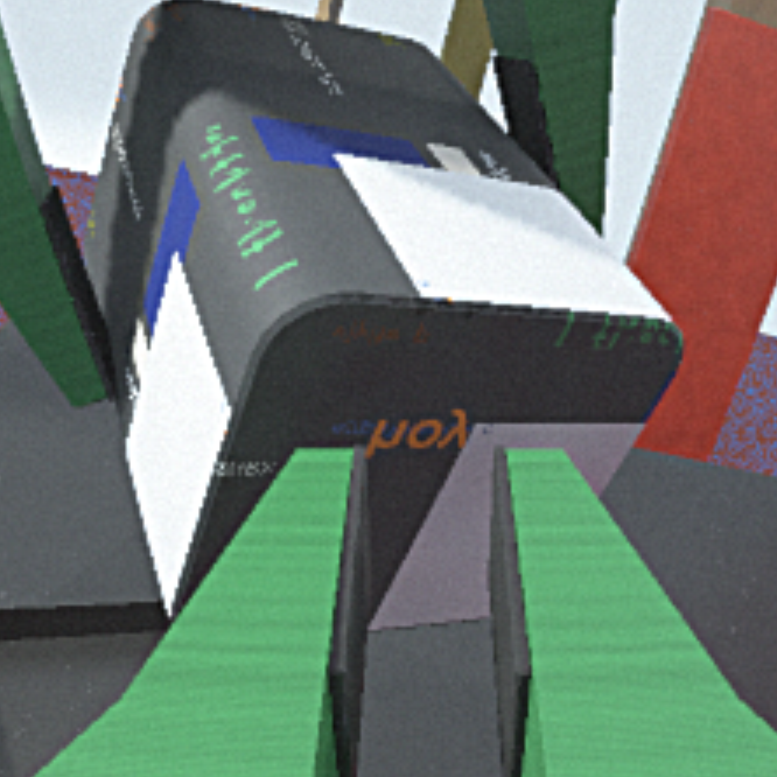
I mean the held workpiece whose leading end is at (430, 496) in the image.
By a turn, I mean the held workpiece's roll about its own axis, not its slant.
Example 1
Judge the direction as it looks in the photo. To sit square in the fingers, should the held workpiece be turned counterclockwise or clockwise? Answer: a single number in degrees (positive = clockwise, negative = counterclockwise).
-29
